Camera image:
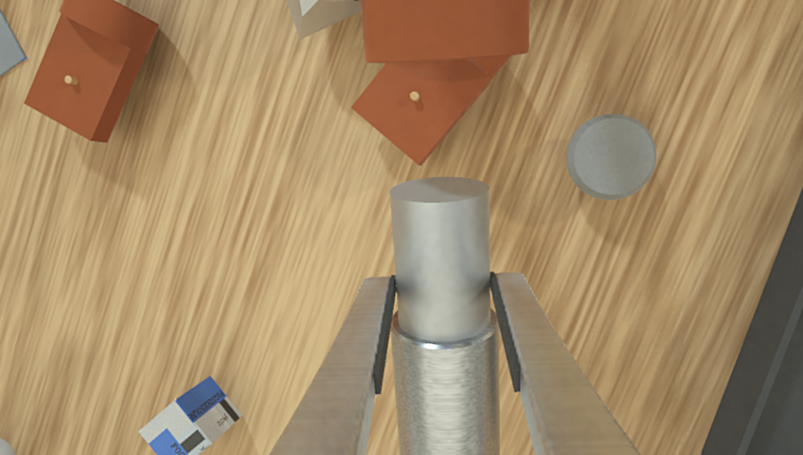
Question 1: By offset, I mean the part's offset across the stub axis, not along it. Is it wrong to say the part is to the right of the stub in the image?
No
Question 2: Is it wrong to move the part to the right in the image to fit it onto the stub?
Yes
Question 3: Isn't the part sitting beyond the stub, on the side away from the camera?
No
